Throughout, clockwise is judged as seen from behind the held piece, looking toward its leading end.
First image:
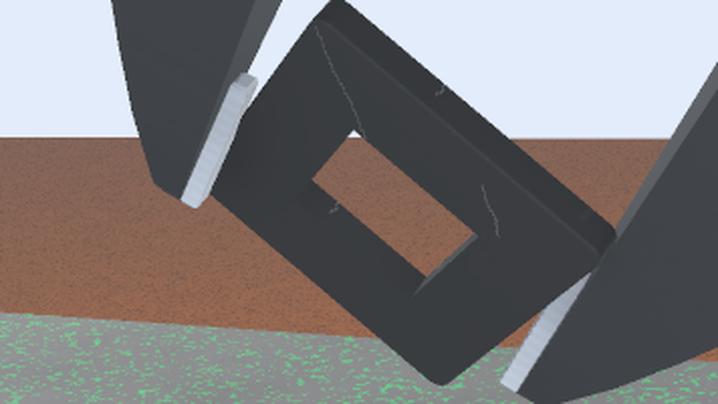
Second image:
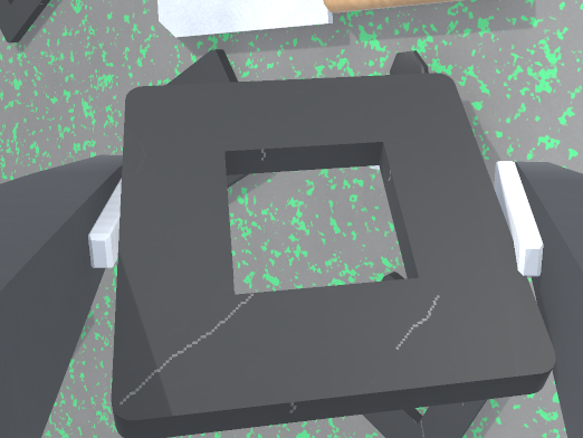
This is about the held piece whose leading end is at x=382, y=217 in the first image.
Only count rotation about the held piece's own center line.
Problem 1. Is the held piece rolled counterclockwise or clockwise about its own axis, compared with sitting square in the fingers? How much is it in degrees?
11° counterclockwise
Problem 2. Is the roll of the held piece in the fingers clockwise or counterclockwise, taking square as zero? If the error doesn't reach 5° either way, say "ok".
counterclockwise
